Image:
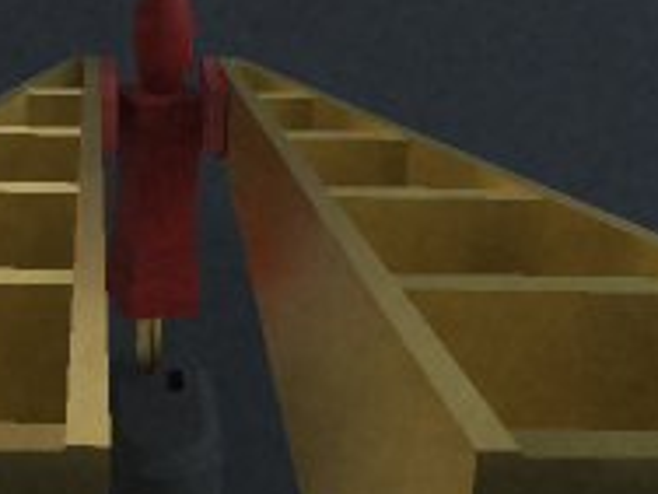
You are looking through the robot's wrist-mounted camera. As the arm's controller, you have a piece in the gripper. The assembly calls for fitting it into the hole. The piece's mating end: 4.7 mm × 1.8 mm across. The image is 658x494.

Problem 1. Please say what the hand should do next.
Roll the piece 18° clockwise, as seen from its back end. Shift the piece 3.6 mm right and 1.2 mm towards the camera. Then slide it straight in.

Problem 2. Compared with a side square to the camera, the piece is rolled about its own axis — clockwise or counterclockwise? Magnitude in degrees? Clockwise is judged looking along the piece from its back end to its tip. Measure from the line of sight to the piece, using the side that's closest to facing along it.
Hard to tell from this view: somewhere between 6° clockwise and 36° counterclockwise. A closer look or another angle would help.

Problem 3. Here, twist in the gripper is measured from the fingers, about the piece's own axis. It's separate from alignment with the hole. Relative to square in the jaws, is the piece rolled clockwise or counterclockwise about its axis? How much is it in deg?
Hard to tell from this view: probably between 10° clockwise and 32° counterclockwise. A closer look or another angle would help.

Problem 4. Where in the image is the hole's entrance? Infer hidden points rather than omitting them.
[174, 379]

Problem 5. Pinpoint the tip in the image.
[147, 369]

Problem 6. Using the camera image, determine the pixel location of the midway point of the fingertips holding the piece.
[156, 85]

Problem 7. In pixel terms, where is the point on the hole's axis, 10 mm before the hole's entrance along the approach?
[177, 309]

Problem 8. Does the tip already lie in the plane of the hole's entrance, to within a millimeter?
Yes

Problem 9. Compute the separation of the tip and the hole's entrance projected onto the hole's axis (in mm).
0.5 mm

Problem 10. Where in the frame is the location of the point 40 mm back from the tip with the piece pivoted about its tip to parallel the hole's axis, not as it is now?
[157, 79]

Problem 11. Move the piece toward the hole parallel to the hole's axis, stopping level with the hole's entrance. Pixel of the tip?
[147, 373]
